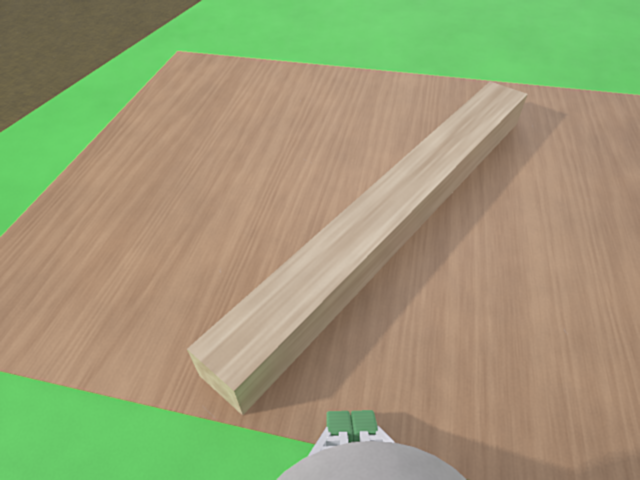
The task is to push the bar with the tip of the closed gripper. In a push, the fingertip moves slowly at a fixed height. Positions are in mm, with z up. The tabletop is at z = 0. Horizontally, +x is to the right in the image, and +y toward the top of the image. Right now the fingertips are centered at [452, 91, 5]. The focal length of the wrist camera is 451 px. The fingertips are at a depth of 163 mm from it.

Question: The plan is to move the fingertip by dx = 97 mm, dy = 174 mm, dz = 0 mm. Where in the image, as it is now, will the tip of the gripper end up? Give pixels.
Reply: [494, 136]

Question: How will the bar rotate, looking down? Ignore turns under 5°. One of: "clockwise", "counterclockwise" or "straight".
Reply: straight

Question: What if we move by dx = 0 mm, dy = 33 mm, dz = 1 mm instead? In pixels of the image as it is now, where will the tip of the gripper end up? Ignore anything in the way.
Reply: [346, 338]

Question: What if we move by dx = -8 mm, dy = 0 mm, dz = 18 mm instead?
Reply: [328, 399]
